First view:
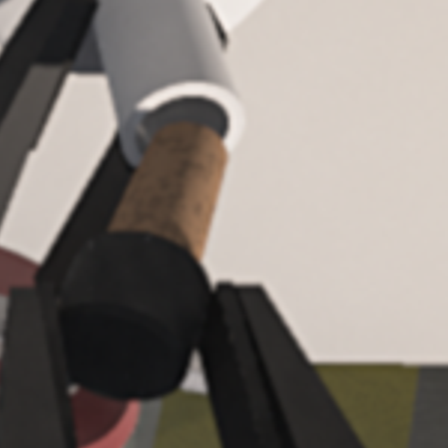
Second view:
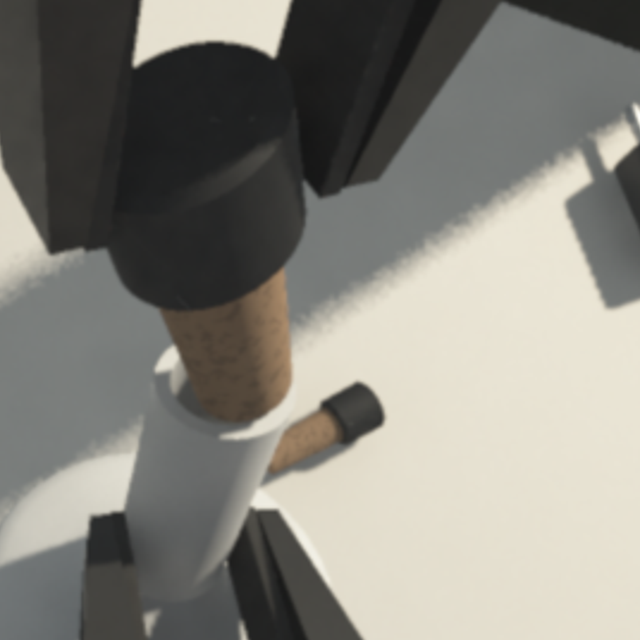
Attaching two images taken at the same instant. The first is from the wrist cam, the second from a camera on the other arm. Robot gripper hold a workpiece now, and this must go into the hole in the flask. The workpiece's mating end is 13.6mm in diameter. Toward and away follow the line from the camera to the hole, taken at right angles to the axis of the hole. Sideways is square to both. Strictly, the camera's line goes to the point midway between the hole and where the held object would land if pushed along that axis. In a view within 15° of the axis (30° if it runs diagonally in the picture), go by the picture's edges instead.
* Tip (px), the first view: [188, 154]
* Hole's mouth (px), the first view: [182, 131]
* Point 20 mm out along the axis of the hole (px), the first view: [208, 226]
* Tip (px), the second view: [243, 381]
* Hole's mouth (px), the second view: [224, 384]
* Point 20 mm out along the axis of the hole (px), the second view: [265, 259]
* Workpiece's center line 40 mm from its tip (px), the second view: [182, 139]
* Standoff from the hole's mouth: 2.5 mm
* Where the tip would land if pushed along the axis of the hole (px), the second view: [238, 394]
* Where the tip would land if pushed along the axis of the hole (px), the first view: [184, 143]
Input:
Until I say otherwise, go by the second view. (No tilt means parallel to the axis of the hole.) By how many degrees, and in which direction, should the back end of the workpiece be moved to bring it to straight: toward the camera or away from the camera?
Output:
15.9°, away from the camera
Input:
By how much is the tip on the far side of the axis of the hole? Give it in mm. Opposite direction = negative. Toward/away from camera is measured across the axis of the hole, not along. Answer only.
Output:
-1.1
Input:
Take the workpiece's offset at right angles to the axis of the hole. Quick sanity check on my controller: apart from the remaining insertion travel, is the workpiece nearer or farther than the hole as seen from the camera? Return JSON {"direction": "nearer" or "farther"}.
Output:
{"direction": "nearer"}
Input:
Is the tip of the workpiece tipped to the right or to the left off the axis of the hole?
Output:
Right
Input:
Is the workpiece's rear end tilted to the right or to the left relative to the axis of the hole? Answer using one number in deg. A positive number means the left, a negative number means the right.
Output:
+17.6
